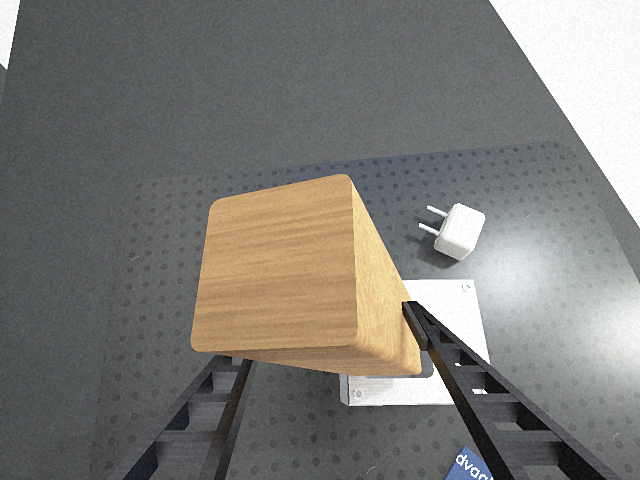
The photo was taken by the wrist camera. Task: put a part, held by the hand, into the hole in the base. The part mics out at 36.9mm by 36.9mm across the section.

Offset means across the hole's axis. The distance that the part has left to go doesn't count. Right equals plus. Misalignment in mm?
-8.3 mm
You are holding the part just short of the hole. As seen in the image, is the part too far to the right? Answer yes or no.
No
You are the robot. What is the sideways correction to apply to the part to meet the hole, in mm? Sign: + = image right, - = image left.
+8.3 mm
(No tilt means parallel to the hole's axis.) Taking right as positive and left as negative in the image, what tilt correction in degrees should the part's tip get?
-20°
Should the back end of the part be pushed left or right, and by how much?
Right, 20°
